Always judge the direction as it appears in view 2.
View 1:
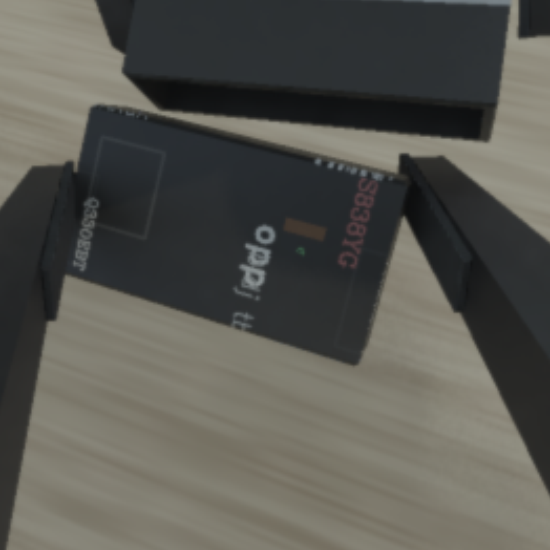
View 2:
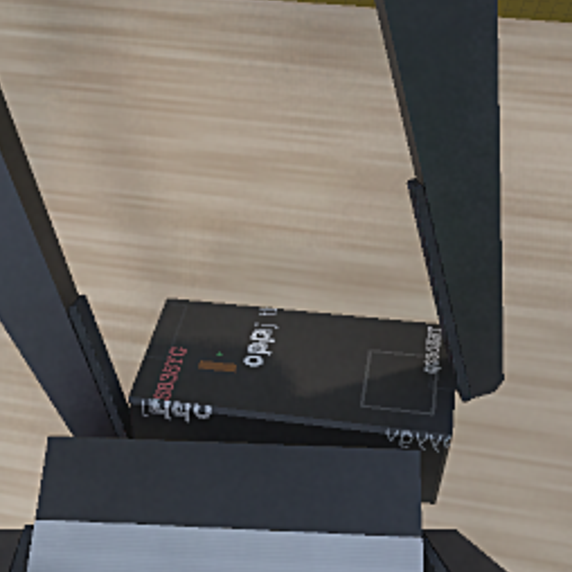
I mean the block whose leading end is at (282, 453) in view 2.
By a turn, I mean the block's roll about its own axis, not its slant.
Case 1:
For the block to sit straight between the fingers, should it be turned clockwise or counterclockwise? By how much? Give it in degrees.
counterclockwise, 18°
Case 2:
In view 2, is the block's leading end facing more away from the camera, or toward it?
toward
